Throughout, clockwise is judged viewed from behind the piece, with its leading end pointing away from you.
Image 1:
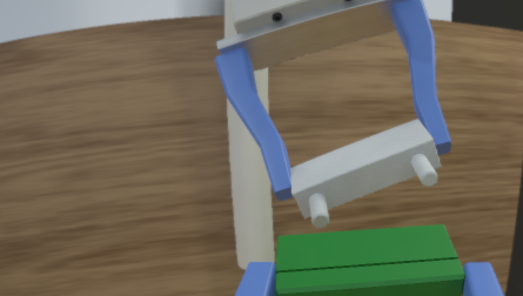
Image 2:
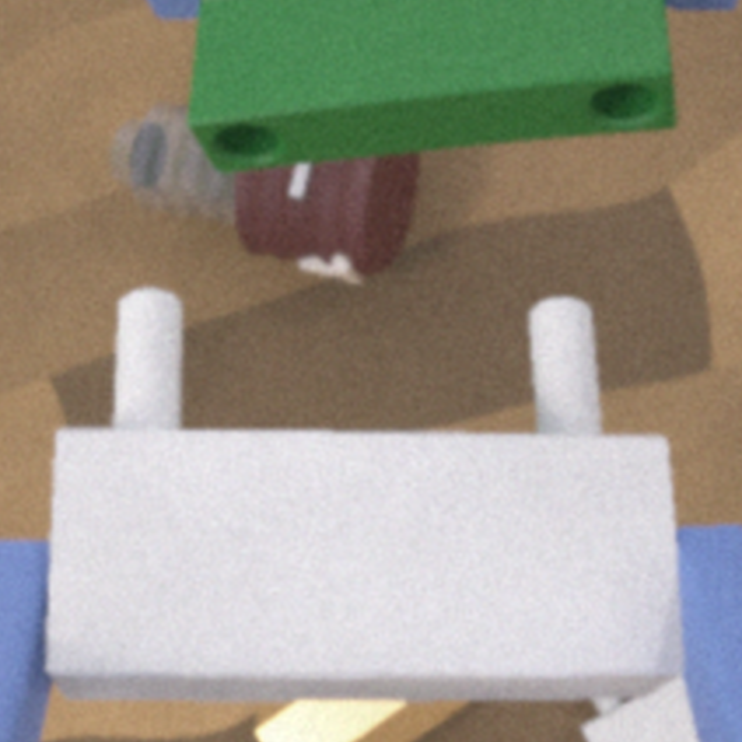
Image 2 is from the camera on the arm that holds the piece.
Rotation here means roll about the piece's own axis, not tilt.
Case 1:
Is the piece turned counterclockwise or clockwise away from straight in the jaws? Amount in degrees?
6° clockwise
